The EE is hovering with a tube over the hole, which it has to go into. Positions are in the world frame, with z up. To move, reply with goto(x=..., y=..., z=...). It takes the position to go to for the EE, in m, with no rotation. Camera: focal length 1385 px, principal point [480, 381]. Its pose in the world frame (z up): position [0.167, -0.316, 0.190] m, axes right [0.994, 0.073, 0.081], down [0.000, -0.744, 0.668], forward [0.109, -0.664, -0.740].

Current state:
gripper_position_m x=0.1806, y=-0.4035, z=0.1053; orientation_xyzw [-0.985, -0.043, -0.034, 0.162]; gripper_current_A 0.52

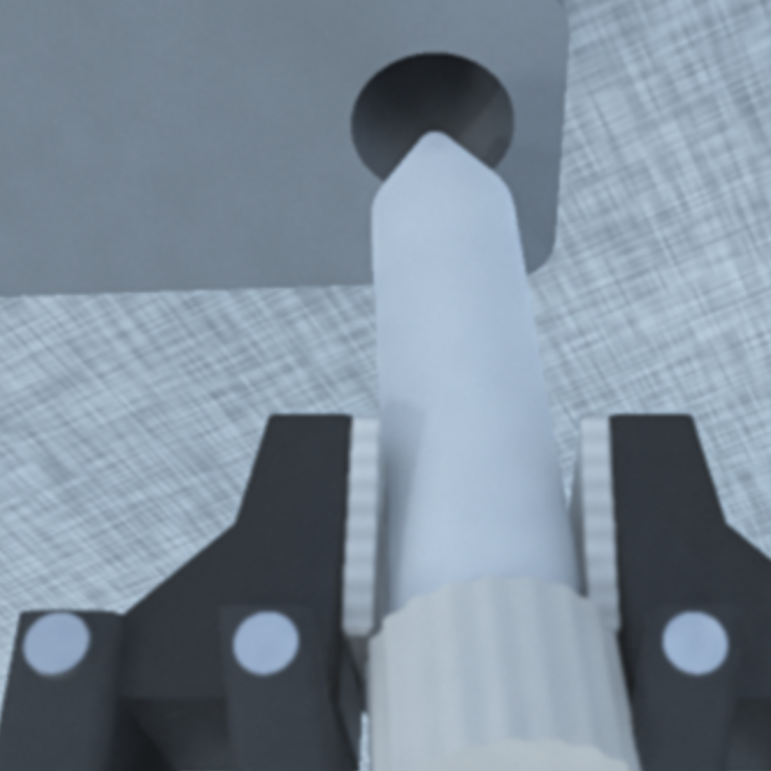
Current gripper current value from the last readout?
0.52 A
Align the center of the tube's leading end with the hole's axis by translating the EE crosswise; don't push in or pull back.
goto(x=0.1804, y=-0.4022, z=0.1053)
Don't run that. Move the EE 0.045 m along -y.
goto(x=0.1806, y=-0.4485, z=0.1053)
